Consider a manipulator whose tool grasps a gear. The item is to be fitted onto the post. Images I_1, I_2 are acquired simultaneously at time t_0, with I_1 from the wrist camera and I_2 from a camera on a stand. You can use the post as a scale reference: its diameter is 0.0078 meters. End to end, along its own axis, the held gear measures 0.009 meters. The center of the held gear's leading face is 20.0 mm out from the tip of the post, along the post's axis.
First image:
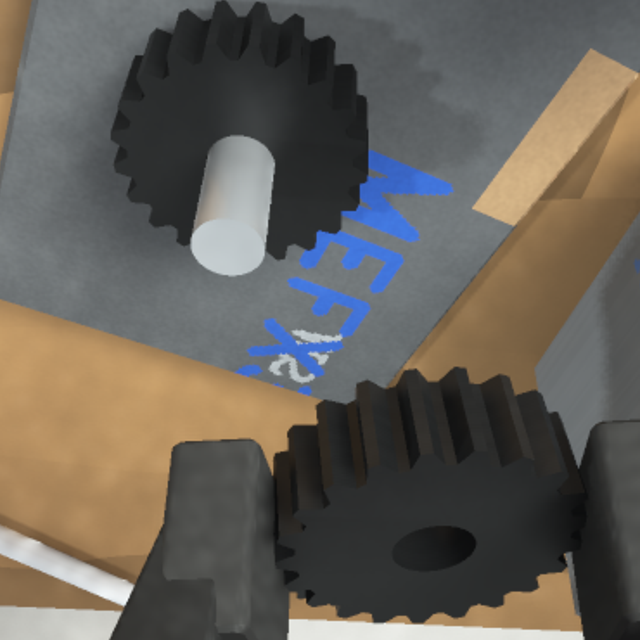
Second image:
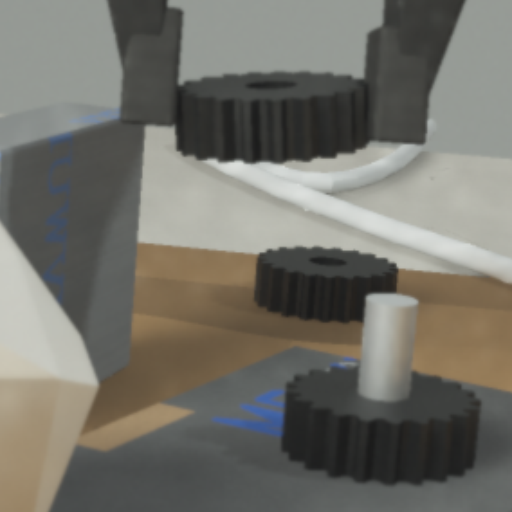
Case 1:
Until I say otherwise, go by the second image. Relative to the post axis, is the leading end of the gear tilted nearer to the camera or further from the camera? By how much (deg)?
1.9 degrees further
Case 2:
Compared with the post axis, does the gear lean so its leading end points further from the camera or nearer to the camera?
Further
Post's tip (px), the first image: (227, 248)
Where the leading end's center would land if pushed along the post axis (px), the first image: (412, 326)
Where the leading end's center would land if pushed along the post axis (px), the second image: (263, 271)
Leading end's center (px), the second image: (273, 145)
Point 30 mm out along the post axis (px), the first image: (190, 485)
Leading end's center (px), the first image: (418, 468)
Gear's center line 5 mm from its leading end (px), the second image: (272, 113)
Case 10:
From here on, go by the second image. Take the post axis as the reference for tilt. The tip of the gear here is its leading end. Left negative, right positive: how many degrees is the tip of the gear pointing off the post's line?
6.3°
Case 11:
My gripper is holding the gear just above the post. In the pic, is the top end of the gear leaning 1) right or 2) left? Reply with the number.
2
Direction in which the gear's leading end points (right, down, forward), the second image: [0.02, 0.98, 0.20]
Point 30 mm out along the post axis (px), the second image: (410, 103)
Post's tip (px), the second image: (392, 299)
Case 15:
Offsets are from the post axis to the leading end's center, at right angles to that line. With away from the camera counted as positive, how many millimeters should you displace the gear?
-11.7 mm
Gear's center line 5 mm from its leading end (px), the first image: (426, 509)
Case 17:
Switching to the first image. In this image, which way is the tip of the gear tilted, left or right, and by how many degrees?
Left, 6.1 degrees
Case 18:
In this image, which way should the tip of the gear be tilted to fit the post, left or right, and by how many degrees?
Right, 6.1 degrees
